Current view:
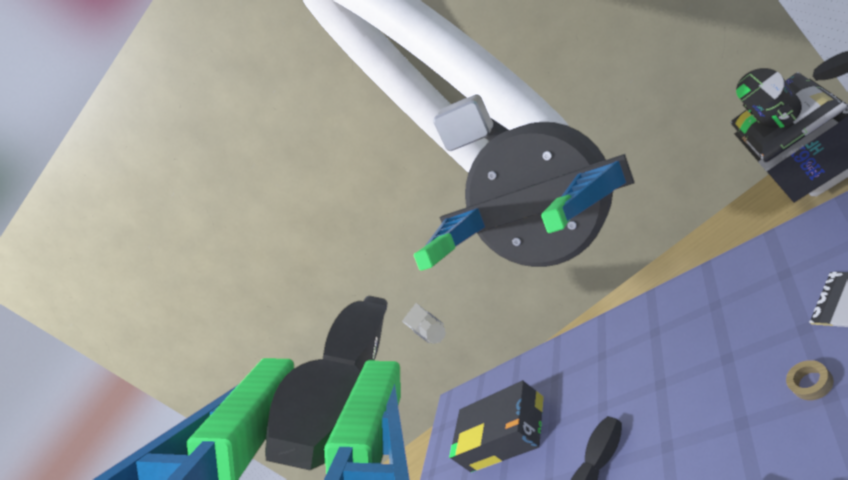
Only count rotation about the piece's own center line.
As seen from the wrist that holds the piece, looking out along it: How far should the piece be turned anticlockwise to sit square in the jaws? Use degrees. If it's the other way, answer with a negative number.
11
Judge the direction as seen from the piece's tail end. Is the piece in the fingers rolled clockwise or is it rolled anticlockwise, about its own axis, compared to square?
Clockwise
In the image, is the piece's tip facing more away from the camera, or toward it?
Away
